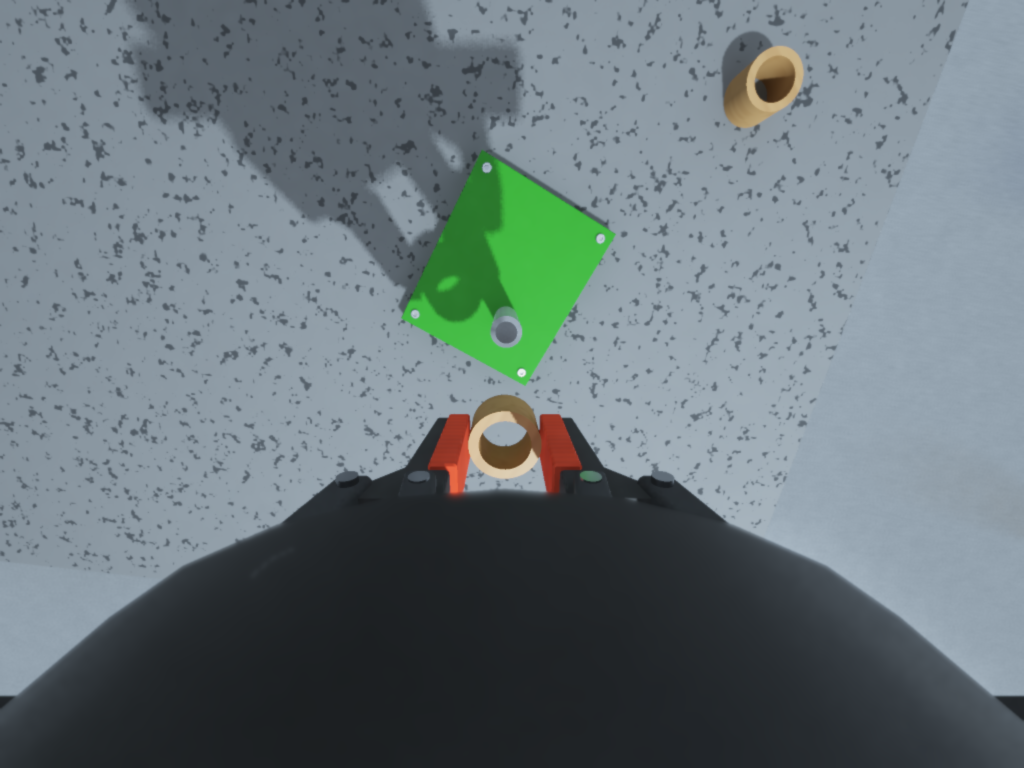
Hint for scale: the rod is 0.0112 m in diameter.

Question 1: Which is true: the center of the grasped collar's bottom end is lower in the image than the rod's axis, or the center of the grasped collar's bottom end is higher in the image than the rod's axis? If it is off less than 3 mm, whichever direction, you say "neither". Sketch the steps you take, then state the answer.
Leading end at (504, 424), rod at (506, 332)
Gap along the axis ≈ 8.6 mm
Pushed straight on, it lands at (504, 416)
Its miss has a component of 83.7 px down in the image
Scale that way ≈ 2.69 px/mm
Offset = 83.7 / 2.69 = 31.1 mm
So: lower

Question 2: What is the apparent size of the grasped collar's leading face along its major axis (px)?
64 px

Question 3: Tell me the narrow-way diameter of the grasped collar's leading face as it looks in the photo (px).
59 px

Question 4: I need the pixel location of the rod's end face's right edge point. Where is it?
(517, 332)

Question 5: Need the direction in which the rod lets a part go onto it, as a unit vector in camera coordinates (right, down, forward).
[0.00, -0.27, 0.96]
